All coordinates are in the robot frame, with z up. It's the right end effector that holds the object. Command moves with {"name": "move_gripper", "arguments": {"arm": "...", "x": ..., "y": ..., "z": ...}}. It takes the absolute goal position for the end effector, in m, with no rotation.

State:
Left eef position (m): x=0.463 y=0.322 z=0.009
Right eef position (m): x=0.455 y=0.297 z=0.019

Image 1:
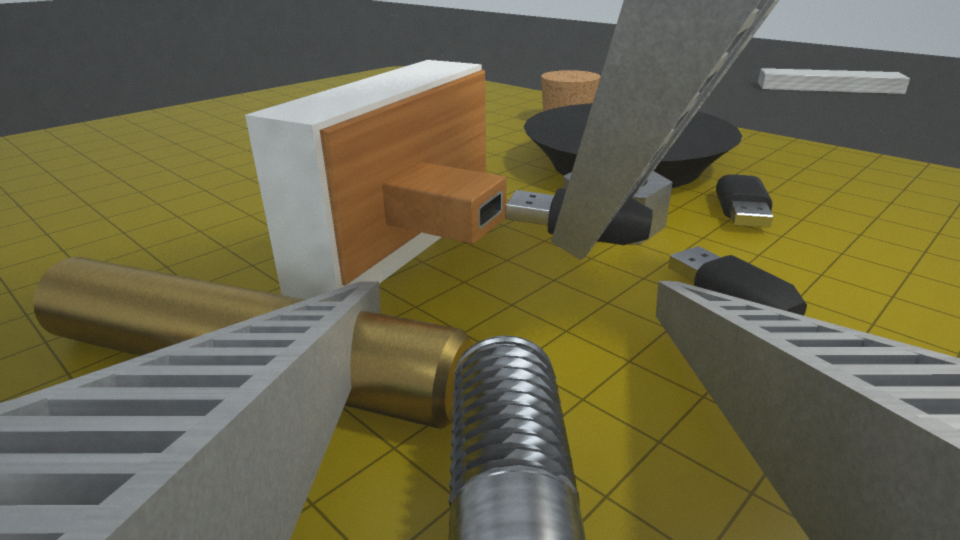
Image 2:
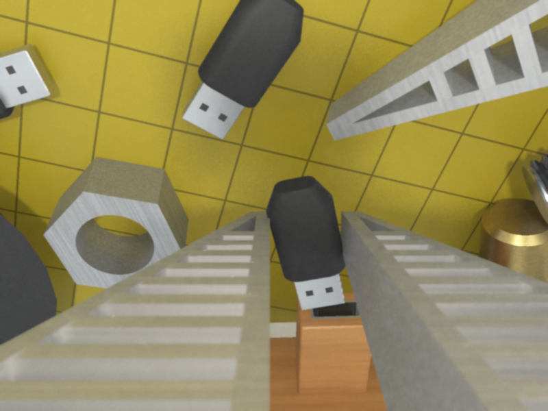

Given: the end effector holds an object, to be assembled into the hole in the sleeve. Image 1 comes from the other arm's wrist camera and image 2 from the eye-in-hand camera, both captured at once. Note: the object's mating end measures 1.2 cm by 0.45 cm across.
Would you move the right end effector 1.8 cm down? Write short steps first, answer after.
Now at x=0.455 y=0.297 z=0.019
Move by x=0.000 y=0.000 z=-0.018
x: 0.455 + 0.000 = 0.455
y: 0.297 + 0.000 = 0.297
z: 0.019 - 0.018 = 0.001
Answer: {"name": "move_gripper", "arguments": {"arm": "right", "x": 0.455, "y": 0.297, "z": 0.001}}
